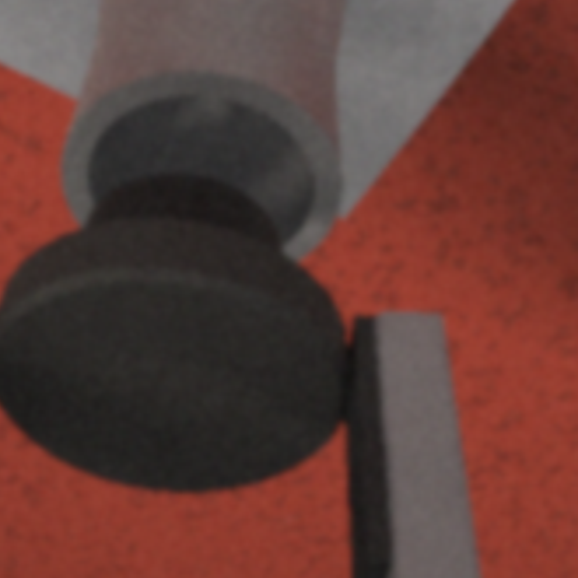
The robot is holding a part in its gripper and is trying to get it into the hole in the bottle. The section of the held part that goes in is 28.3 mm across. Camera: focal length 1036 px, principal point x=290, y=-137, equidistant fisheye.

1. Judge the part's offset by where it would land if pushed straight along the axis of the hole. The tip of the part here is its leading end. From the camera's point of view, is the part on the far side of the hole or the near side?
The far side

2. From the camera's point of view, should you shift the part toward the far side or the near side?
The near side

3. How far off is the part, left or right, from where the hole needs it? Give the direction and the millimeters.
1.3 mm left
